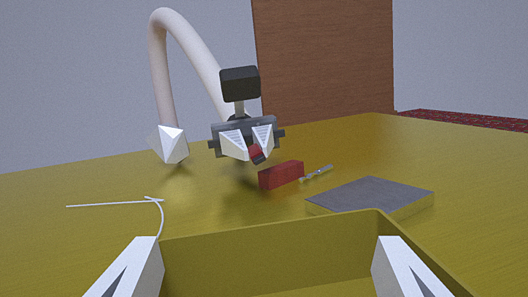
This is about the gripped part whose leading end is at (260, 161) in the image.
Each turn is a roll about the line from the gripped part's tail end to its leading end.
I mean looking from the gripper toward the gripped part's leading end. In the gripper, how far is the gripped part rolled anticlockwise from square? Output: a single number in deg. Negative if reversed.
-19.8
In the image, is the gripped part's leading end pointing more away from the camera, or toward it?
toward
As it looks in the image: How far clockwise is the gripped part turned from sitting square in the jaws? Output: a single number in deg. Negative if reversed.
-19.8
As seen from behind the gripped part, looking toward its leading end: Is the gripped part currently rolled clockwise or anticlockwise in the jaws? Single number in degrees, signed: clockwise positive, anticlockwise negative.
19.8
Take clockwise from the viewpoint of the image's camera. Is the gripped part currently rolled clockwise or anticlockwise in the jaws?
anticlockwise
